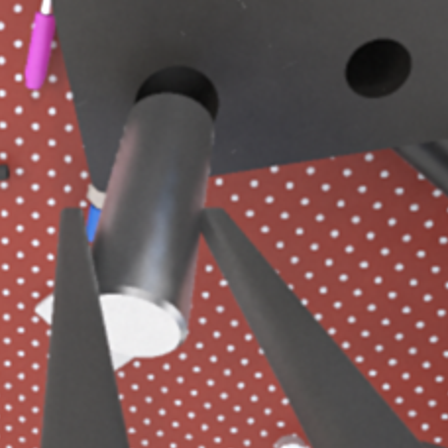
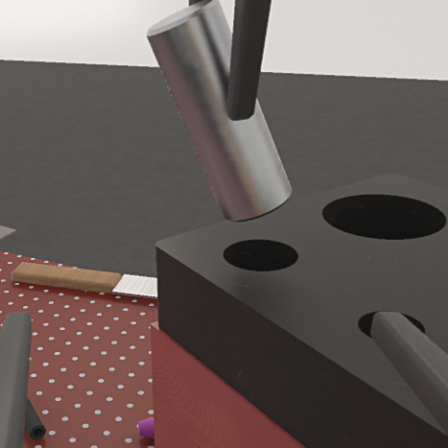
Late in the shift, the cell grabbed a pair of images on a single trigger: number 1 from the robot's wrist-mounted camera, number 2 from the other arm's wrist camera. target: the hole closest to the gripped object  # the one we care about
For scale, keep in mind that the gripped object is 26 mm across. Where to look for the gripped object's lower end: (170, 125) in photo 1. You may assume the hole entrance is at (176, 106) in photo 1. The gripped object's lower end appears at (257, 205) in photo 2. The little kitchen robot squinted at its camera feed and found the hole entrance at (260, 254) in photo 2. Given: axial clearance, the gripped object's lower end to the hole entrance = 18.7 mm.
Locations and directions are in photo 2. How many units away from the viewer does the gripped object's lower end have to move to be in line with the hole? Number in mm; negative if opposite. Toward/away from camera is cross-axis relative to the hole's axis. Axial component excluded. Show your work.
Photo 2: leading end at (257, 205), hole at (260, 254)
Photo 1: leading end at (170, 125), hole at (176, 106)
Let g be the gap along the axis, d the offset away from photo 2's camera, and s the offset to the right in photo 2
s ≈ -1.5 mm
In photo 2 it looks 17.9 mm out along the axis: 0.9 g + 0.44 d = 17.9
In photo 1 it looks 5.4 mm out along the axis: 0.32 g - 0.63 d - 0.7 s = 5.4
Solving: g = 18.6 mm, d = 2.6 mm
Final answer: -2.6

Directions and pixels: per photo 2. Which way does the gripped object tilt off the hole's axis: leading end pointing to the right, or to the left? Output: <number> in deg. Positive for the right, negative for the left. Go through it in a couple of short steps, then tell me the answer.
Leading end at (257, 205)
50 mm back along its center line: (206, 78)
If it were straight, that would be at (262, 66)
The difference has a component of 55.7 px to the left
At about 3.04 px/mm, that's 55.7 / 3.04 = 18.3 mm
Its rear end leans asin(18.3 / 50) = 21° that way, so its leading end points to the right
Final answer: 21

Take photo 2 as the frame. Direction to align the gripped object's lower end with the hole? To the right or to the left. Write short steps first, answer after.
Leading end at (257, 205), hole at (260, 254)
Gap along the axis ≈ 18.7 mm
Pushed straight in, it lands at (256, 251)
Its miss has a component of 4.1 px to the left
Scale that way ≈ 2.77 px/mm
Offset = 4.1 / 2.77 = 1.5 mm
Final answer: Right
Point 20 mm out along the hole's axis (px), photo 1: (180, 127)
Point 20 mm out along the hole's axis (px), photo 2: (262, 204)
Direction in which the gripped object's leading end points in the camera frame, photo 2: [0.44, 0.84, 0.33]
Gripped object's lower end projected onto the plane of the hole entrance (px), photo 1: (166, 106)

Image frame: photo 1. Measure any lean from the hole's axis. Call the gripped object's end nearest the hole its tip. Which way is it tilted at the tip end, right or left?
right

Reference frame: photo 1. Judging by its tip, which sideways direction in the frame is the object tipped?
Right
